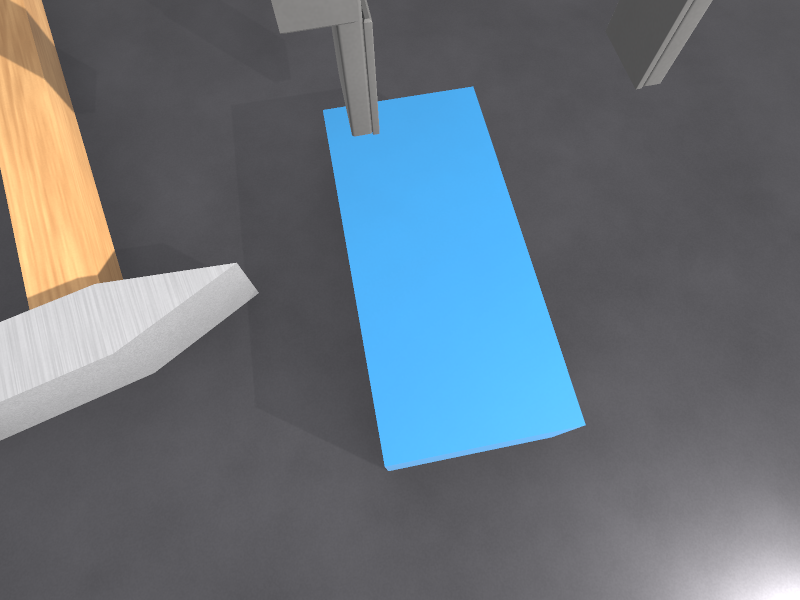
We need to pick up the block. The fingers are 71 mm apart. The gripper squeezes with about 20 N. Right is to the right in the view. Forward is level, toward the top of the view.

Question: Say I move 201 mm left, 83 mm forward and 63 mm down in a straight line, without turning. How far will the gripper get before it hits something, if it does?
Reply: All the way
